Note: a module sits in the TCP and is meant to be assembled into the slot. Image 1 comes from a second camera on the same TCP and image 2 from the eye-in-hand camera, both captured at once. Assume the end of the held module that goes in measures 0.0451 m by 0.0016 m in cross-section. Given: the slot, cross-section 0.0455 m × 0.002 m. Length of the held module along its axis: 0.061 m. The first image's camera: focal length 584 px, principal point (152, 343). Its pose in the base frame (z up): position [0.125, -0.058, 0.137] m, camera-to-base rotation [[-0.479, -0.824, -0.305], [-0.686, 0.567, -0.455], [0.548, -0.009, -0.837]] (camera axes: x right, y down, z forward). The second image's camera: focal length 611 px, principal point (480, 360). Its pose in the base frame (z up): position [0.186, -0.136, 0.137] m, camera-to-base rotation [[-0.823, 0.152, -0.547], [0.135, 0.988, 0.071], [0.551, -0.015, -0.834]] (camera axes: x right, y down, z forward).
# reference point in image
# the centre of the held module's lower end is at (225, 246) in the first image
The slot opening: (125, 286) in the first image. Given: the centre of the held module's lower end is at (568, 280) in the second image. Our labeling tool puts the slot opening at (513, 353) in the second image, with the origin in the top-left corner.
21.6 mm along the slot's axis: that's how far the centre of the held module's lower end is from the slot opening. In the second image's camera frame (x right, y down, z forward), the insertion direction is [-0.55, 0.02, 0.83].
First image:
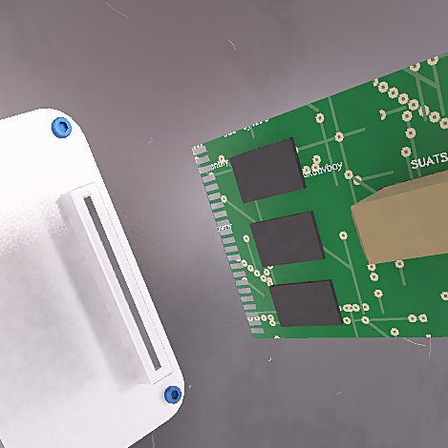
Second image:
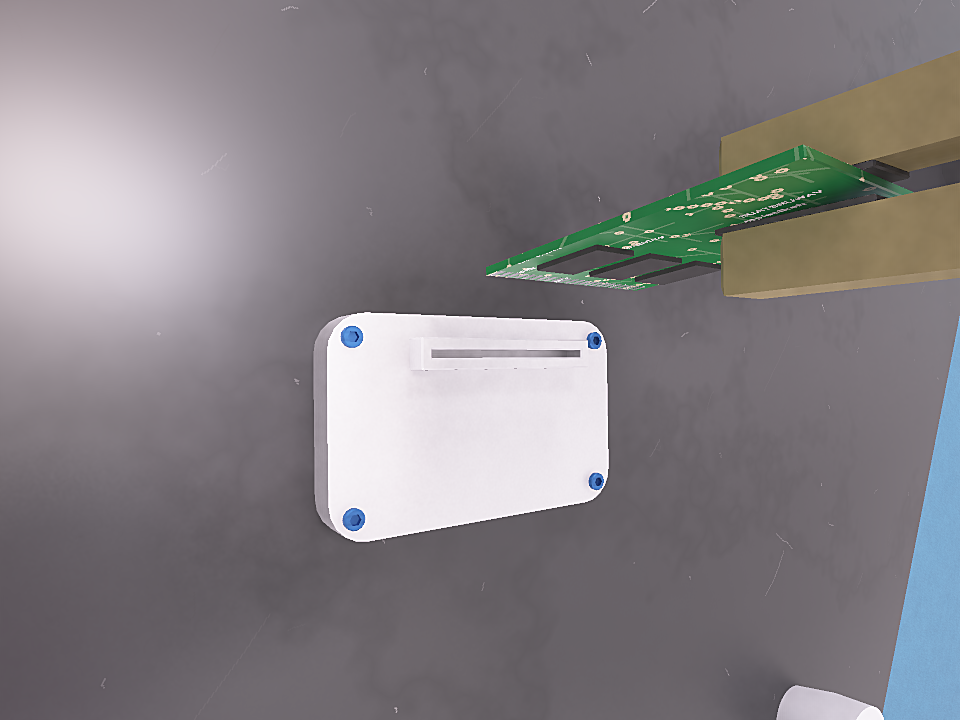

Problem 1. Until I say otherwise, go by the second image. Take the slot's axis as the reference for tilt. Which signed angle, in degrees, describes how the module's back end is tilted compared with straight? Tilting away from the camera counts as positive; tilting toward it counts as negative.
+4°
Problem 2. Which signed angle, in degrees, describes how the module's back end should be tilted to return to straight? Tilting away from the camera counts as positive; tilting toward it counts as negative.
-4°
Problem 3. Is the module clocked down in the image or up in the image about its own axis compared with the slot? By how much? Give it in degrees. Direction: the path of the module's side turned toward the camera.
0°
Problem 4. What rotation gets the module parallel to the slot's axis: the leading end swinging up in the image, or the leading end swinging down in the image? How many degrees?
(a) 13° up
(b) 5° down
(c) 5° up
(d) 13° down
c
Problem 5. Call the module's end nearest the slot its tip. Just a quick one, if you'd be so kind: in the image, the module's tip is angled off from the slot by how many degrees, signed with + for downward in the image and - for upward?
+5°
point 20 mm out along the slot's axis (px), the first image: (172, 277)
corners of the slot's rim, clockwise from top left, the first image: (84, 197), (91, 195), (162, 367), (157, 370)
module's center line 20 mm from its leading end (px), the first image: (299, 233)
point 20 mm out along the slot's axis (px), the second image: (567, 351)
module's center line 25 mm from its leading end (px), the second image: (664, 251)
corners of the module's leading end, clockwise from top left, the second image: (486, 267), (634, 284), (634, 290), (487, 275)
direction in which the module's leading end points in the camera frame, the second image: [-0.59, 0.11, 0.80]
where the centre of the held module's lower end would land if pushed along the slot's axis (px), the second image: (509, 291)
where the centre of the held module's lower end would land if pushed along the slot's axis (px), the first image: (170, 259)
